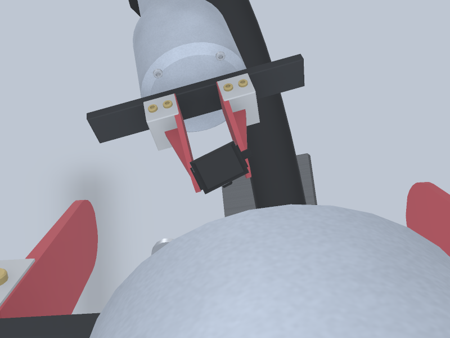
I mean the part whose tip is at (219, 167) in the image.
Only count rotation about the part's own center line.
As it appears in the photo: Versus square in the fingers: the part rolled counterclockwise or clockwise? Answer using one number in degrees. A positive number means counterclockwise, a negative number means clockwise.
+11
